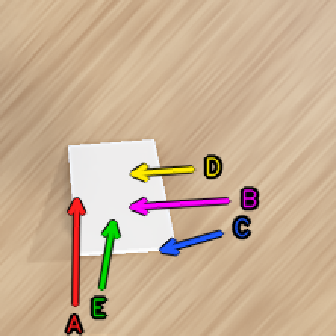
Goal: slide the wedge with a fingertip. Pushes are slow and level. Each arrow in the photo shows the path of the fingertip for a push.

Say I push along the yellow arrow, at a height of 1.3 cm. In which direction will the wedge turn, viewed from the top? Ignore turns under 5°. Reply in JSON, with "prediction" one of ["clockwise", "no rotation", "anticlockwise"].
{"prediction": "anticlockwise"}
